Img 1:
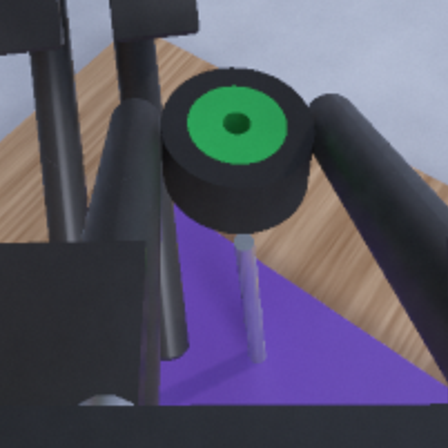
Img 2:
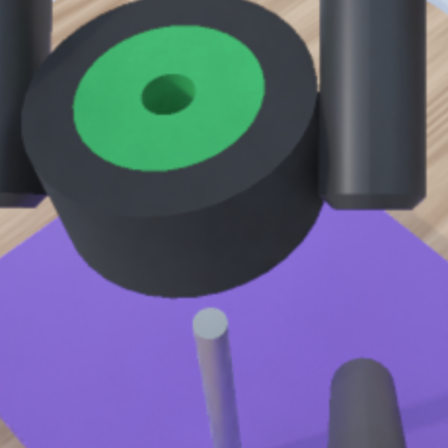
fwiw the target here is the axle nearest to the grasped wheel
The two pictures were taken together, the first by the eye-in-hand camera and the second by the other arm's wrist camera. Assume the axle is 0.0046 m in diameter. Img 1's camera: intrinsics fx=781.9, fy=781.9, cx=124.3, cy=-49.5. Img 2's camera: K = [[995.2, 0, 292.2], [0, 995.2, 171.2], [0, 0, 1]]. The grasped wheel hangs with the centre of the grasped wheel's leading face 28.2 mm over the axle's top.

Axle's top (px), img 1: (243, 241)
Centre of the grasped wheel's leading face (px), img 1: (234, 172)
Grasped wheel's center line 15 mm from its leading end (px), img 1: (236, 123)
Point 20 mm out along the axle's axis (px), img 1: (237, 189)
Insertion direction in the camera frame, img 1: [0.16, 0.78, 0.60]
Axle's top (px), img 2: (210, 323)
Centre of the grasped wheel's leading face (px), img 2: (196, 186)
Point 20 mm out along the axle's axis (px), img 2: (198, 239)
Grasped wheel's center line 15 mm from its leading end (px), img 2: (168, 95)
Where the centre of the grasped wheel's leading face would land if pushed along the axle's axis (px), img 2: (212, 312)
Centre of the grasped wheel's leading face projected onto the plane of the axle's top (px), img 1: (243, 248)
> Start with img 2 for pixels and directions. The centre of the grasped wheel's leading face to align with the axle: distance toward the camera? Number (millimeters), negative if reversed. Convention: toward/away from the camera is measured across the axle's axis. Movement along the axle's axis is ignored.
2
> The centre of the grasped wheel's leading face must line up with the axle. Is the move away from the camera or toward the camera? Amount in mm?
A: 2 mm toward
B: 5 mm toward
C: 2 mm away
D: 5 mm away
A
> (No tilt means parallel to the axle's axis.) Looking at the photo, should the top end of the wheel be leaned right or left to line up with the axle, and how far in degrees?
Right, 6°
